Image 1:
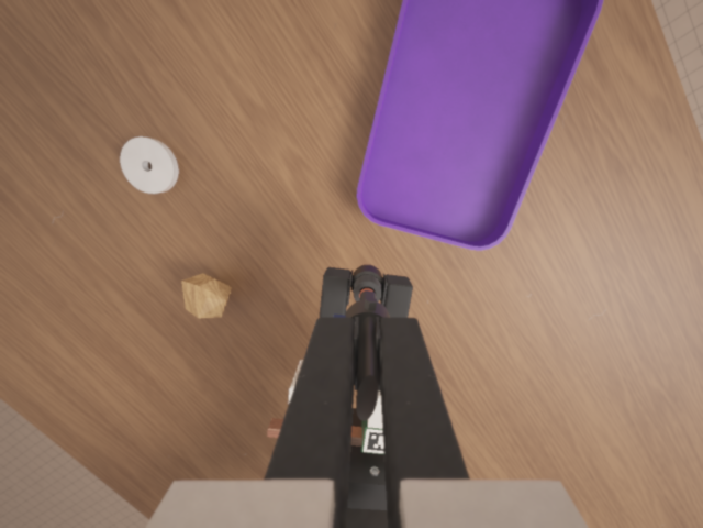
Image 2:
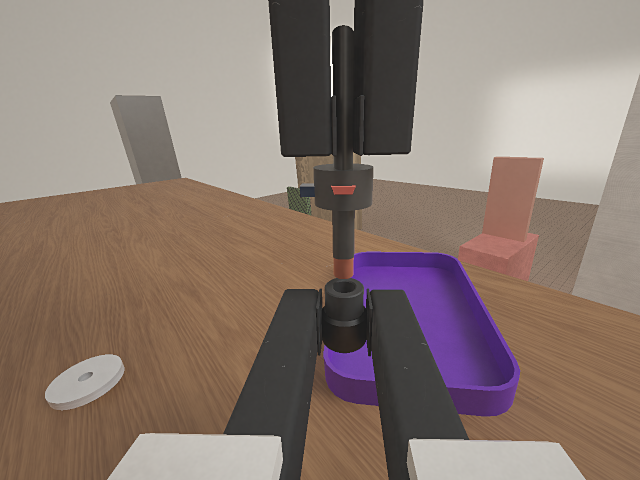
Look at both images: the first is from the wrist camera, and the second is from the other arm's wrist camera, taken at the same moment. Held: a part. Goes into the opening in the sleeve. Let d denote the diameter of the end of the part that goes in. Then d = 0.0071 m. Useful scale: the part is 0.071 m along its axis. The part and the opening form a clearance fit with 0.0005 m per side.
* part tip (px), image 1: (367,295)
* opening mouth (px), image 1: (367,294)
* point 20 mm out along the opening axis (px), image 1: (367,312)
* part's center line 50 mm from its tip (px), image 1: (367,354)
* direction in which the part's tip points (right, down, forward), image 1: [0.00, -0.32, 0.95]
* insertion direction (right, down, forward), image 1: [0.00, -0.32, 0.95]
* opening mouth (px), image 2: (344,286)
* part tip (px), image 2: (343,274)
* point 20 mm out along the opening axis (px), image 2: (344,233)
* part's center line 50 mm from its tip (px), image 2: (343,121)
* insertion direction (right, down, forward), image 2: [0.01, 0.92, 0.39]
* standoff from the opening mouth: 4.0 mm
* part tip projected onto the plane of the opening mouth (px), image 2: (343,284)
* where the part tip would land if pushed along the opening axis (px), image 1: (367,291)
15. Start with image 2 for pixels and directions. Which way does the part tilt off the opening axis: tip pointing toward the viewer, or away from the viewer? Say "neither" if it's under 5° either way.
neither
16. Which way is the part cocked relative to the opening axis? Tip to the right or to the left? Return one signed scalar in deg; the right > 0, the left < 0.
0
